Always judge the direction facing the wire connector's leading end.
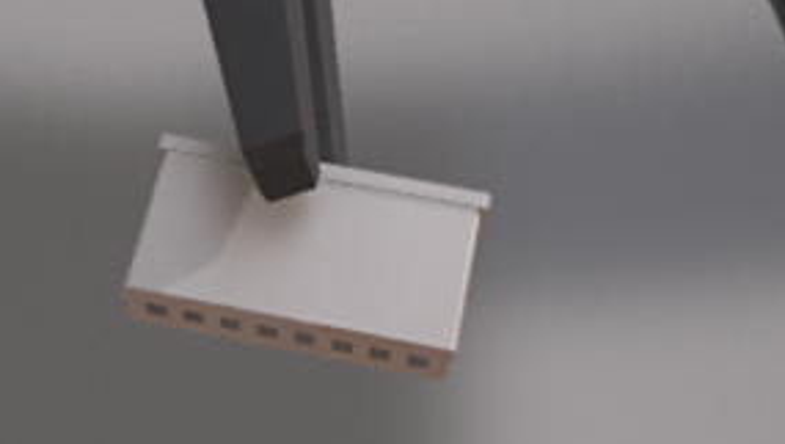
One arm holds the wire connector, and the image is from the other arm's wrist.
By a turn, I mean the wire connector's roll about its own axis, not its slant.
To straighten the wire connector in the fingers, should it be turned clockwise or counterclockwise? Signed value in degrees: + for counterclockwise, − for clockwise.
20
